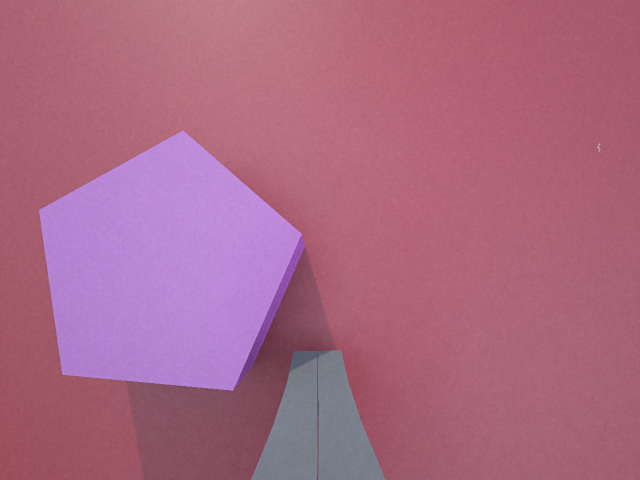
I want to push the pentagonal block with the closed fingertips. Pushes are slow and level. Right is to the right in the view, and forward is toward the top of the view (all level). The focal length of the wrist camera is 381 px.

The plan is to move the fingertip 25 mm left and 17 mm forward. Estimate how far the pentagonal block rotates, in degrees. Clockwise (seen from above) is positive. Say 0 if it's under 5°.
0
